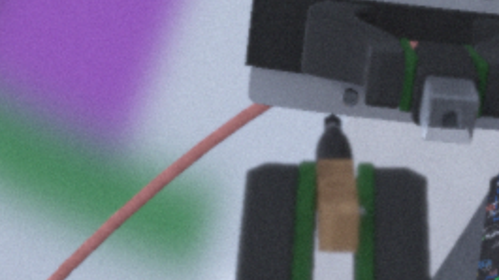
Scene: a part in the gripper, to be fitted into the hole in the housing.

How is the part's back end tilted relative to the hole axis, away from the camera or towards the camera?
Towards

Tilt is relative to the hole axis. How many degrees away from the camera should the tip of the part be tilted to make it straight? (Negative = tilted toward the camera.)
-7°

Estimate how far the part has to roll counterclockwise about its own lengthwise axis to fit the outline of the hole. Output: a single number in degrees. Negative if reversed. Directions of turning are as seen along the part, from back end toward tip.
-5

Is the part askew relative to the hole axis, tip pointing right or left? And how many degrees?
Left, 5°

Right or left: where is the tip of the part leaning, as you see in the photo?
left
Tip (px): [332, 122]
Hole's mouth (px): [451, 120]
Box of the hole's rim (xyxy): [441, 111, 461, 129]
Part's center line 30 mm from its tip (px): [336, 197]

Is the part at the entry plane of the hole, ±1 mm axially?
Yes
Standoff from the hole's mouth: 0 mm
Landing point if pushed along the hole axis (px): [332, 121]
